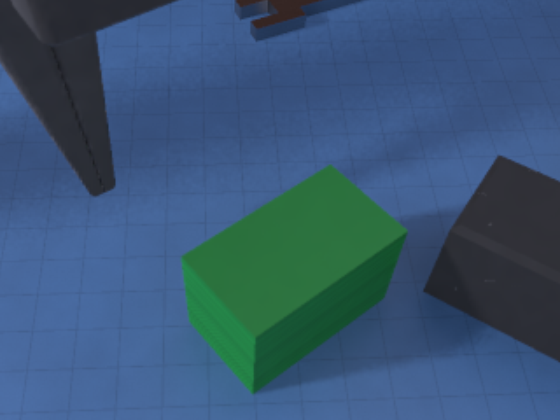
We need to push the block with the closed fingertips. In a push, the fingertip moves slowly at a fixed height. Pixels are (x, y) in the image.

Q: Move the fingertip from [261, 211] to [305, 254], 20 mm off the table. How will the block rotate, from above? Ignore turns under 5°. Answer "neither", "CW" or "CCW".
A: CW
